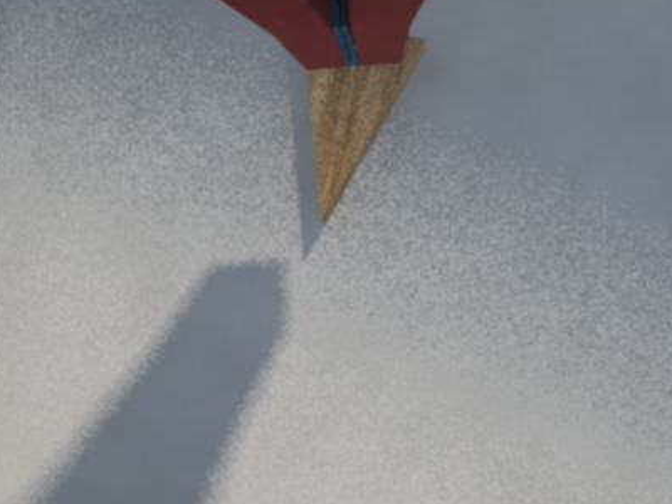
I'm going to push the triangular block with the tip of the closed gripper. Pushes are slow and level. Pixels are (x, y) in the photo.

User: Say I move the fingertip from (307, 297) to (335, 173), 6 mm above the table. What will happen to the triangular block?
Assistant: It slides along with almost no turn.
